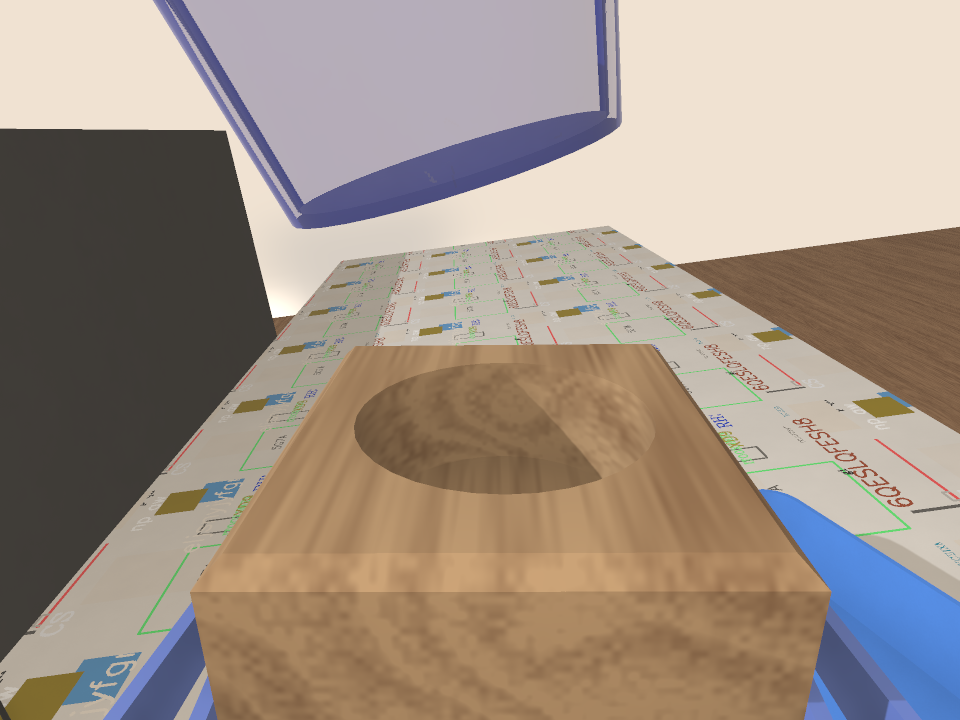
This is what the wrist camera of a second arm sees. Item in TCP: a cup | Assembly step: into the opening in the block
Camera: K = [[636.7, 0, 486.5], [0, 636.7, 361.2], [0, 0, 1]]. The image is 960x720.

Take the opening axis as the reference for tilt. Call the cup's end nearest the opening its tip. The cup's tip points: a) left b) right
b
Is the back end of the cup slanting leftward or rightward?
It slants leftward.
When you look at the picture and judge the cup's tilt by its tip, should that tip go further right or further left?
The tip should go further left.
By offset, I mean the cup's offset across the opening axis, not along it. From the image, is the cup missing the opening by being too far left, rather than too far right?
Yes
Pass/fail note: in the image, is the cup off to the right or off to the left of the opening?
Off to the left
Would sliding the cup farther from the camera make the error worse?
No
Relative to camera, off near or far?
Near
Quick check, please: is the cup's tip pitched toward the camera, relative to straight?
No
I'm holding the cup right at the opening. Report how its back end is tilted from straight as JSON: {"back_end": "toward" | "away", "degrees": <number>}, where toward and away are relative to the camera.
{"back_end": "toward", "degrees": 4}
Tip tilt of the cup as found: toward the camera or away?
As found, the tip is tilted 4° away from the camera.
